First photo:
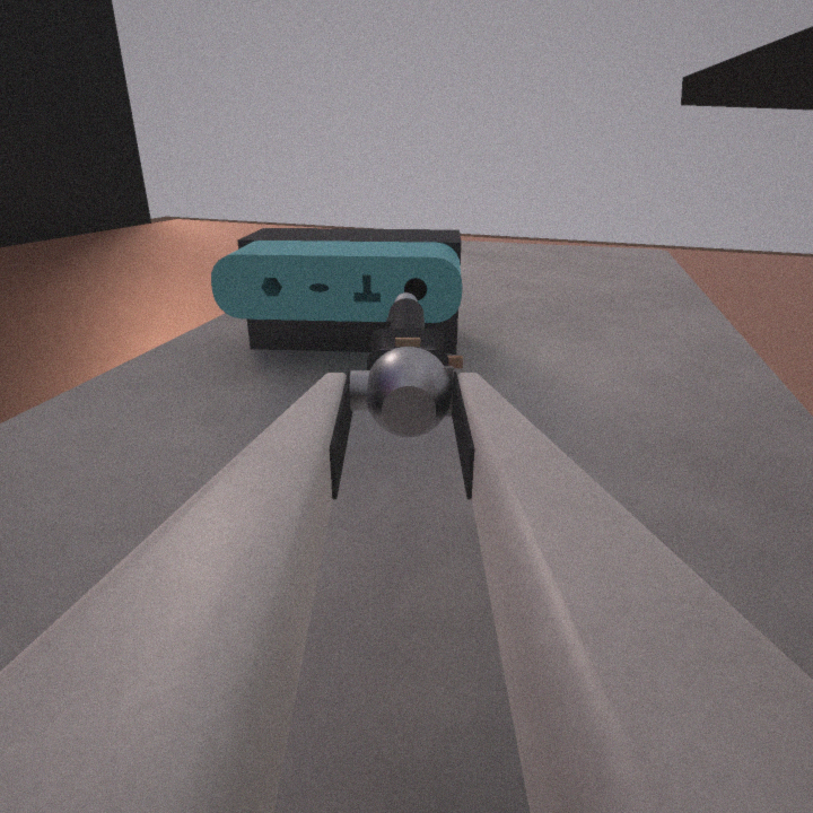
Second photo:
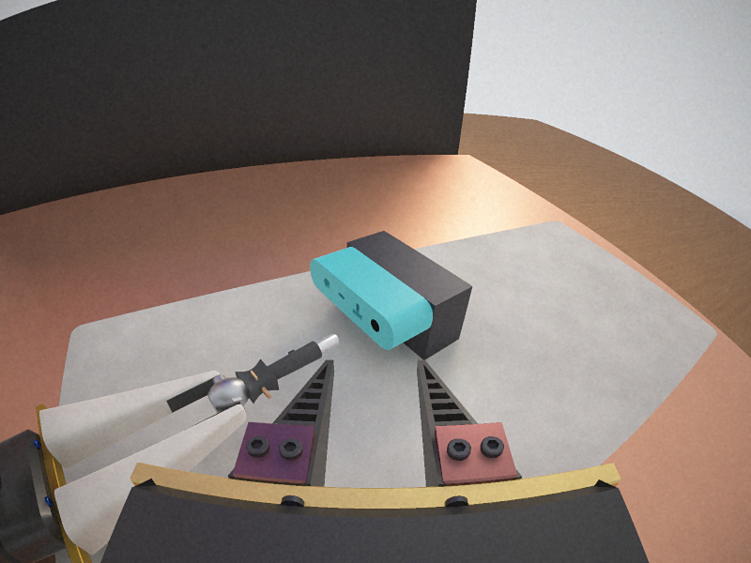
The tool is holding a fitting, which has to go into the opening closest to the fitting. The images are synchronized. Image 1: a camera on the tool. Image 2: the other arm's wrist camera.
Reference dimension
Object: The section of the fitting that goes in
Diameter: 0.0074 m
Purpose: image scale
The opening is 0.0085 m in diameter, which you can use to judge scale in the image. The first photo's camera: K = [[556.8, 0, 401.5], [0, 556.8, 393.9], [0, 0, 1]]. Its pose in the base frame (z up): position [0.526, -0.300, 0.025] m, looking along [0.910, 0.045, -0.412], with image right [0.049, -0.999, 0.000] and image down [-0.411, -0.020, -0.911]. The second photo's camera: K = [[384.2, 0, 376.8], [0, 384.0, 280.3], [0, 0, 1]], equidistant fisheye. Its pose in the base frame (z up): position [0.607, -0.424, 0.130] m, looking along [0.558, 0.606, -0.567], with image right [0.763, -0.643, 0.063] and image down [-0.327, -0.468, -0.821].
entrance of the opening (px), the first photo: (415, 289)
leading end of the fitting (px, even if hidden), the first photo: (406, 303)
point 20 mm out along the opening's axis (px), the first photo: (412, 304)
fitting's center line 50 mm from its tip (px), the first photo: (407, 358)
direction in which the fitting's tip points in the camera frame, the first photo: [0.00, -0.41, 0.91]
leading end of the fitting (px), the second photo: (335, 339)
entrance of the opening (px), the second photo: (375, 325)
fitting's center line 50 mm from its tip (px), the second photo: (260, 379)
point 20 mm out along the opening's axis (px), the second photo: (348, 338)
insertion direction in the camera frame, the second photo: [0.78, -0.32, 0.54]
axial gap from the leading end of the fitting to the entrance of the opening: 27.3 mm
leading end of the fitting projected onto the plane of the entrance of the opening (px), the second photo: (373, 321)
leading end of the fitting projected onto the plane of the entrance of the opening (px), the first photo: (410, 283)
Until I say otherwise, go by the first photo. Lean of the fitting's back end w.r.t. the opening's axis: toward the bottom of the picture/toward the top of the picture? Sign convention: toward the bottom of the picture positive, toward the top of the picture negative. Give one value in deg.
-0.2
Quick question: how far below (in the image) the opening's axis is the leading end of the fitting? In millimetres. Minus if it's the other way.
-2.1
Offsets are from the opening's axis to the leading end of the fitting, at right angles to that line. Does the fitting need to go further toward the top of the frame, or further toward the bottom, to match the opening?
Further toward the bottom
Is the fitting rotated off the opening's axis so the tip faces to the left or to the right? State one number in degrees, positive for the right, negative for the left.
-4.1
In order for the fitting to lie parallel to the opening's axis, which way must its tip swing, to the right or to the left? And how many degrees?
right, 4.1°
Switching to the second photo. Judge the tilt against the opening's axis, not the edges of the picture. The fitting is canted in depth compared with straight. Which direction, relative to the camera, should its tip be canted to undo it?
Toward the camera
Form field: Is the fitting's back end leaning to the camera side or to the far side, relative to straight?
The back end leans 2.8° to the camera side.
